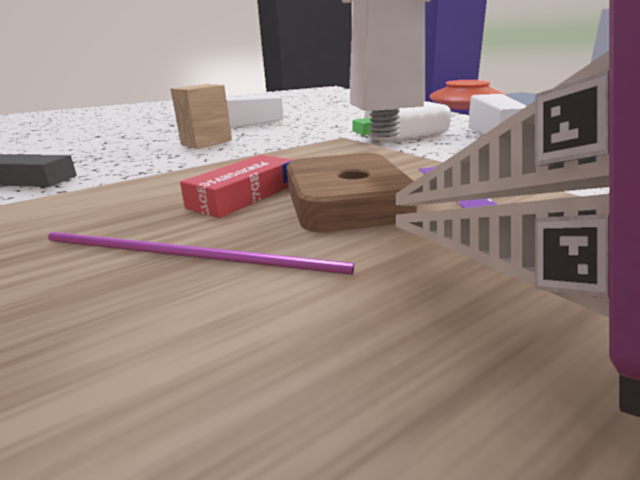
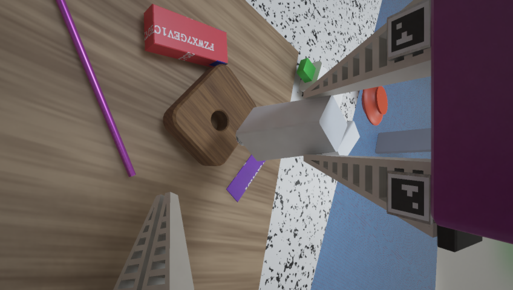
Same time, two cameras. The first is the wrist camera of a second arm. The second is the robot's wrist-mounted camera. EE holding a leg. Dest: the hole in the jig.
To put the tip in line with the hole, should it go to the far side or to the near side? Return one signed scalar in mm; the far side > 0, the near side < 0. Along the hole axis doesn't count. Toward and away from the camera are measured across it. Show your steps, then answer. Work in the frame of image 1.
Image 1: tip at (384, 136), hole at (353, 174)
Image 2: tip at (242, 136), hole at (220, 120)
Let g be the gap along the axis, d the offset away from image 1's camera, and s the offset to the right in image 1
s ≈ 16.3 mm
In image 1 it looks 18.8 mm out along the axis: 0.96 g + 0.29 d - 0.01 s = 18.8
In image 2 it looks 14.5 mm out along the axis: 0.61 g + 0.76 d + 0.22 s = 14.5
Solving: g = 20.3 mm, d = -2.0 mm
Answer: 2.0
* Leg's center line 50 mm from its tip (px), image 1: (386, 28)
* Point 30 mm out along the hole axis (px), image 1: (352, 117)
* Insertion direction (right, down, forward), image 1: [0.04, 0.90, 0.43]
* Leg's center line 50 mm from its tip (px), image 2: (292, 129)
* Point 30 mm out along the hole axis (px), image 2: (243, 115)
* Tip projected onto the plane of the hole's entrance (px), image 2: (227, 138)
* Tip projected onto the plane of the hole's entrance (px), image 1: (383, 174)
